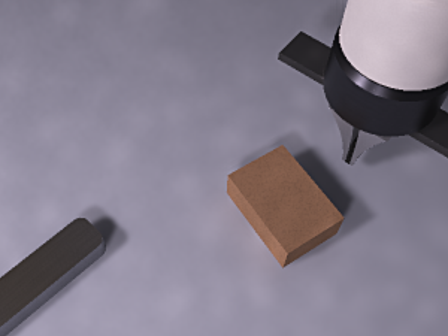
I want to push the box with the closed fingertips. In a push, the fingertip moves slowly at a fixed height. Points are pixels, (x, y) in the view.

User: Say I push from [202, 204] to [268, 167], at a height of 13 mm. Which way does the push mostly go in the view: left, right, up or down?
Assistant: right

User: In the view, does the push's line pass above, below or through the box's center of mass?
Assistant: Above it

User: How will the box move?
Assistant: It slides, and turns clockwise by about 45° (seen from above).
